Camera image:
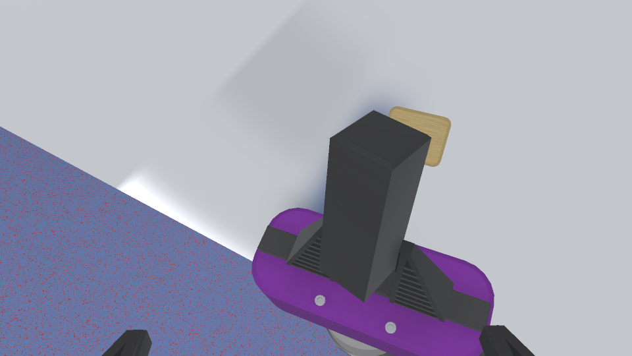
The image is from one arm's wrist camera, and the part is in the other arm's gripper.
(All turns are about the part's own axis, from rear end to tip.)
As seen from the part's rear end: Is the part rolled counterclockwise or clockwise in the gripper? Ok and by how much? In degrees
19 deg counterclockwise

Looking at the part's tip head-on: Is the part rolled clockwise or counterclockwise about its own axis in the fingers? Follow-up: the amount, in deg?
19 deg clockwise

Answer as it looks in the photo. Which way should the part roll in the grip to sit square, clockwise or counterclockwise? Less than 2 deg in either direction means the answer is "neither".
Counterclockwise

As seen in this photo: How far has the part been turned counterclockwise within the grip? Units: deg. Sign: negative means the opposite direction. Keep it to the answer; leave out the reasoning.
-19

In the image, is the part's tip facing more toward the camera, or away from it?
Toward
